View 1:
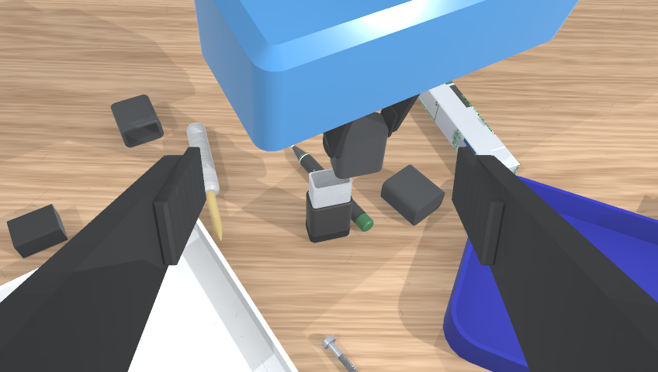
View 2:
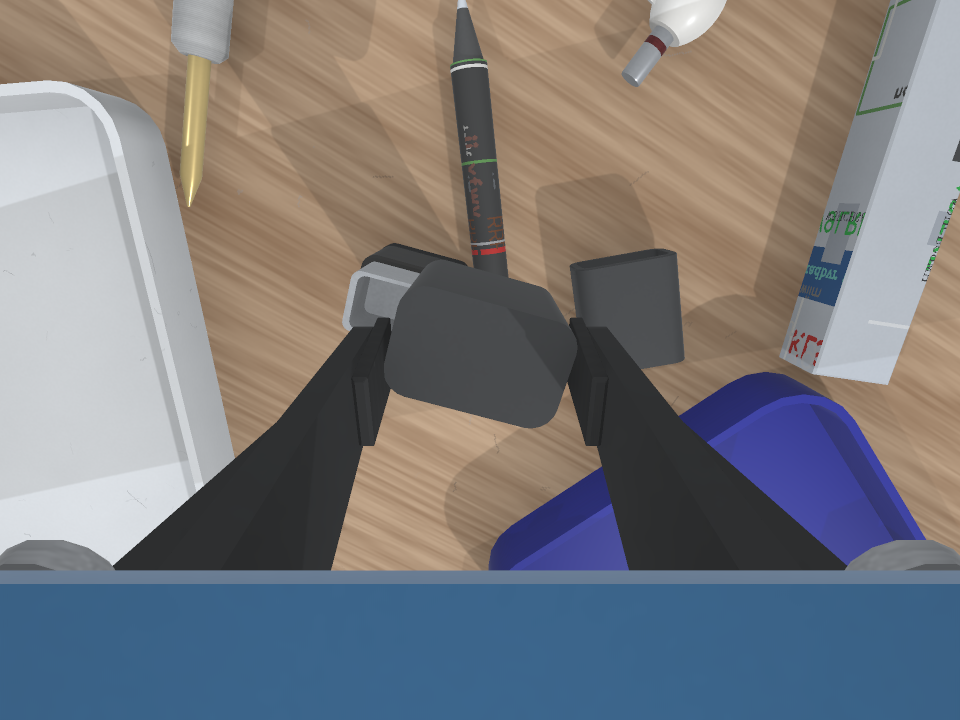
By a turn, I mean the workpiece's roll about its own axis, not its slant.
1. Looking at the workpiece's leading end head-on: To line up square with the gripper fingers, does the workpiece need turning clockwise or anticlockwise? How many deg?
Clockwise, 15°

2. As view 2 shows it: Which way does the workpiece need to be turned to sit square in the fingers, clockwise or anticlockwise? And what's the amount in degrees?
Anticlockwise, 15°

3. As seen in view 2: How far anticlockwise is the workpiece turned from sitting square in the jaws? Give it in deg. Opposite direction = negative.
-15

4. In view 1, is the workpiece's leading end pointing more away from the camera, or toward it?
Away
